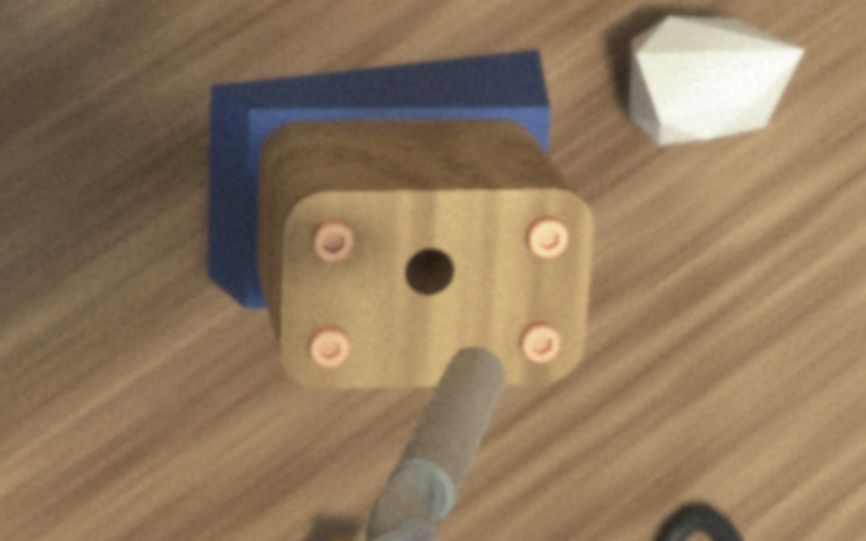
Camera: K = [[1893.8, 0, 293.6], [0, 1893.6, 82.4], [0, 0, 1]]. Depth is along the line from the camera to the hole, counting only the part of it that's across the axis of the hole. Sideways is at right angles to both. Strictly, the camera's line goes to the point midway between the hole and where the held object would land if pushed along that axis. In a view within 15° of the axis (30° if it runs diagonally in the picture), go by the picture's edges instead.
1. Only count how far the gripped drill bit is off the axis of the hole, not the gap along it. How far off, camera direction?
5.8 mm too close to the camera.
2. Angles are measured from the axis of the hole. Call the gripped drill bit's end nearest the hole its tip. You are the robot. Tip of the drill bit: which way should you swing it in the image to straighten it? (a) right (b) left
b
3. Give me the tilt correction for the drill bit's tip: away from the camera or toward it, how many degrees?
Toward the camera, 13°
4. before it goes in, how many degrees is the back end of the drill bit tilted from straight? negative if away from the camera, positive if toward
+13°
